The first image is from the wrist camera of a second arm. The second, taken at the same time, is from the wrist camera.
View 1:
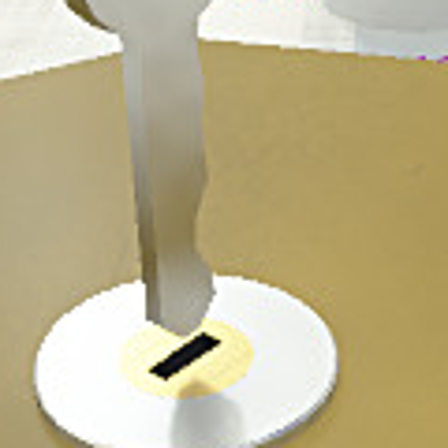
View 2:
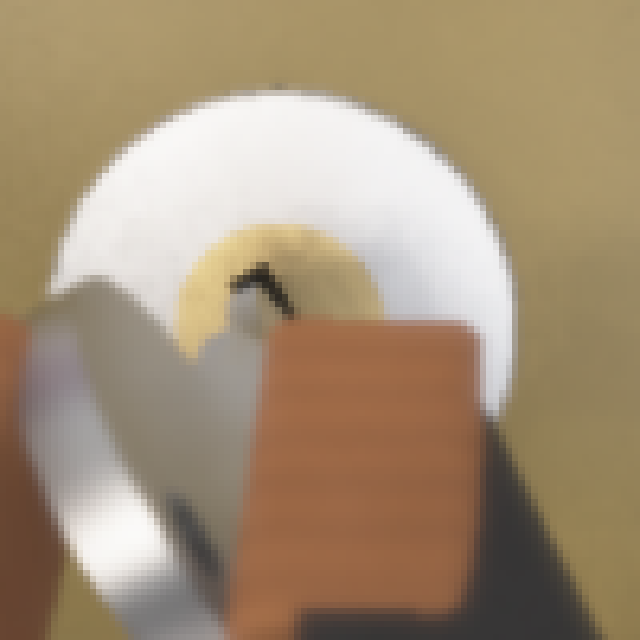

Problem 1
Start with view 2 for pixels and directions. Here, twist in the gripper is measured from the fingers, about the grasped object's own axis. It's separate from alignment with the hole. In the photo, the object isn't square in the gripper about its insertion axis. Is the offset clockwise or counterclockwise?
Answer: Counterclockwise
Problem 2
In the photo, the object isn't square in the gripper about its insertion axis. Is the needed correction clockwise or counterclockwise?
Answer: Clockwise
